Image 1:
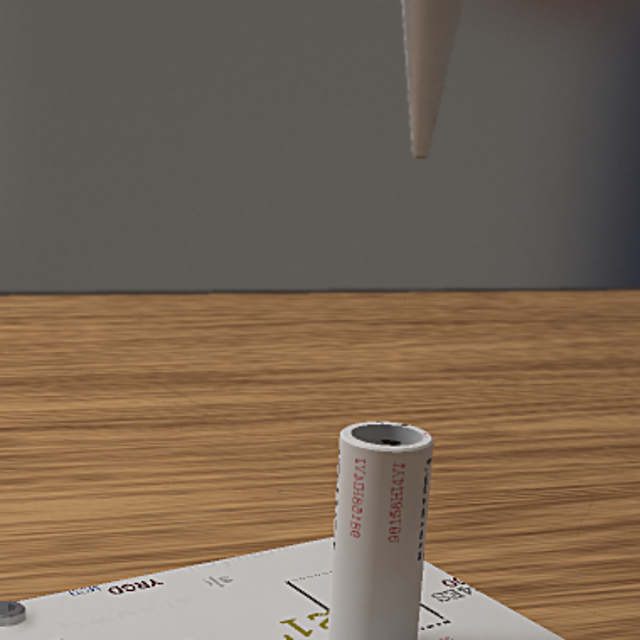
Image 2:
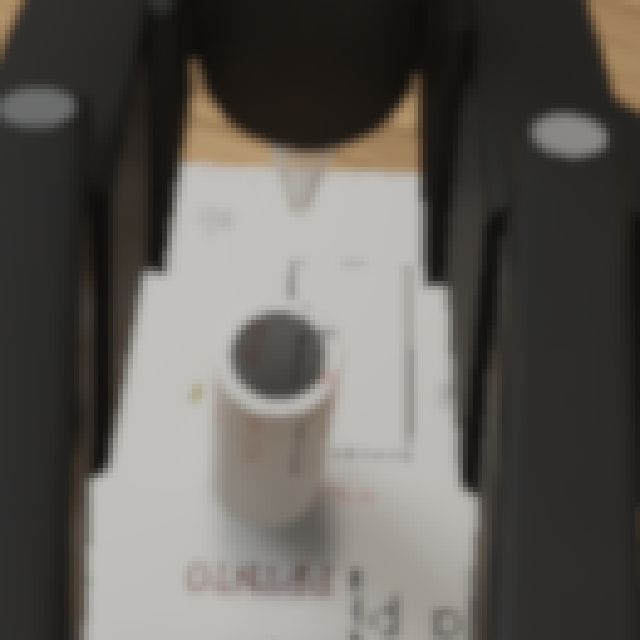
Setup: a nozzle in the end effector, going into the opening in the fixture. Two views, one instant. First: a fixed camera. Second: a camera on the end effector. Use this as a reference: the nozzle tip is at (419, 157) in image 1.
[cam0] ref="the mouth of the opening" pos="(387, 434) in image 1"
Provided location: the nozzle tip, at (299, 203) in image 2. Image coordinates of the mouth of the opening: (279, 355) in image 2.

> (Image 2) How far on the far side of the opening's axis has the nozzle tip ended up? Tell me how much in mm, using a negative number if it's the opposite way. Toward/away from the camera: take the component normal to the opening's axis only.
-3.2
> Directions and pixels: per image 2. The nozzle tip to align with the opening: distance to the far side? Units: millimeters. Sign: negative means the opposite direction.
+3.2
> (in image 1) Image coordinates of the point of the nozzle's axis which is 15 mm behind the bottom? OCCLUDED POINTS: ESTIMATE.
(428, 54)
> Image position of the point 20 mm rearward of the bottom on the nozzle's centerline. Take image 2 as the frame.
(304, 111)
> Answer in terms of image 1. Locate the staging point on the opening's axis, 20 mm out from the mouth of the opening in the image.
(395, 313)
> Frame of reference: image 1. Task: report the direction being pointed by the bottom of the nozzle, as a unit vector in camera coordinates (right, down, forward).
[-0.06, 0.94, 0.33]
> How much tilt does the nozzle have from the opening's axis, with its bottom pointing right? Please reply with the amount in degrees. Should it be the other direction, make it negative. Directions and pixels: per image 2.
+2
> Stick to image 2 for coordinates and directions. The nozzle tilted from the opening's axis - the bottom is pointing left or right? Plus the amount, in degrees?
2° right
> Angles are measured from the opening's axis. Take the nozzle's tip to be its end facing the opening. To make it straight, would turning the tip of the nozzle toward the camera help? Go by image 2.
Yes
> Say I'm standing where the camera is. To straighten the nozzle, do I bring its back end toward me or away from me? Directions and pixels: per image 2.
Away
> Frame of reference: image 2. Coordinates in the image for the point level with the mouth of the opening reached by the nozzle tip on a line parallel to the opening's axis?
(277, 380)
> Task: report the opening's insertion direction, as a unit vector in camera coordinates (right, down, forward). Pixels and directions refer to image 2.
[-0.08, 0.54, 0.84]
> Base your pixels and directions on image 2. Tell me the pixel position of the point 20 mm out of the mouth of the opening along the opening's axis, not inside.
(288, 281)
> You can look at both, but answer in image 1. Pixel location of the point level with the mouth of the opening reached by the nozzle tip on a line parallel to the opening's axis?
(398, 440)
